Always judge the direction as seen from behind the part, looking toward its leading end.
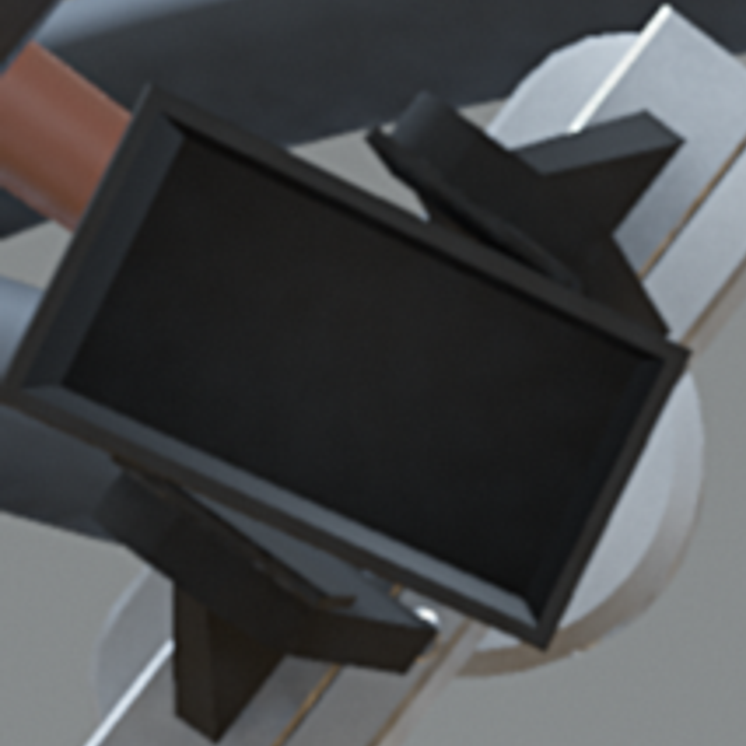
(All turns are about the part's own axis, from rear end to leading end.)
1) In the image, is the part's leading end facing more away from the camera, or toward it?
toward

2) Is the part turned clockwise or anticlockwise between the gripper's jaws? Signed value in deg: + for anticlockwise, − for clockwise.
-11
